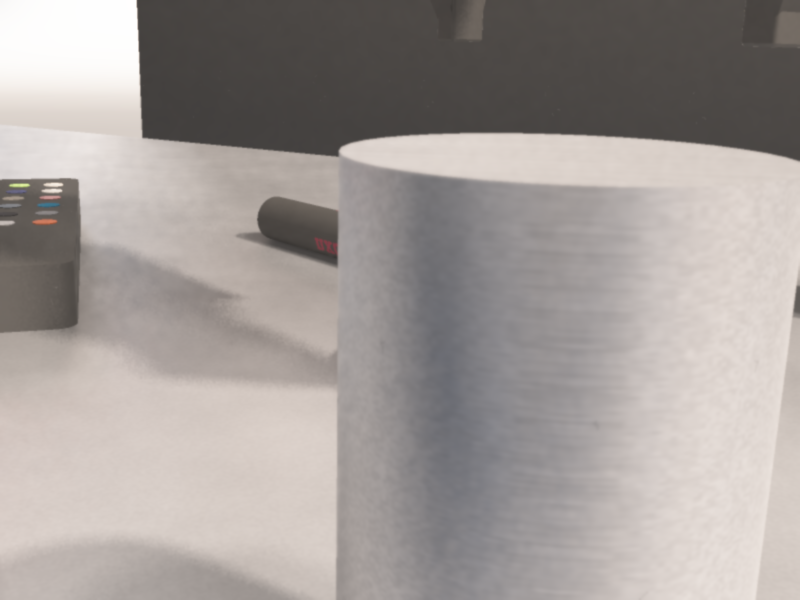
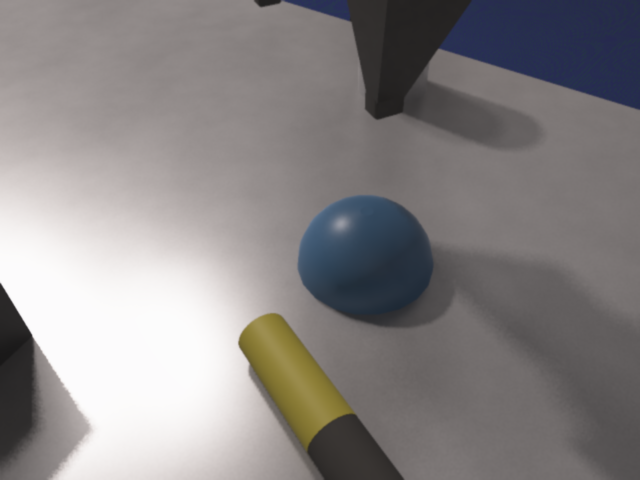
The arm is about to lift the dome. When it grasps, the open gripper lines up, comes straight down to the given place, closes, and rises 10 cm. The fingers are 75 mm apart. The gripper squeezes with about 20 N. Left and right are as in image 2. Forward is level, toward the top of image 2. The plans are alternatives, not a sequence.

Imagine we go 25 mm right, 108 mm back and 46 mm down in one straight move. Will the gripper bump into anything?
No.

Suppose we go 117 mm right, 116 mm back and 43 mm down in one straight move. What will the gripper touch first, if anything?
Nothing

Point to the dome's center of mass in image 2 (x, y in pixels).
(365, 244)

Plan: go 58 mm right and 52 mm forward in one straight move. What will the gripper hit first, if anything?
Nothing
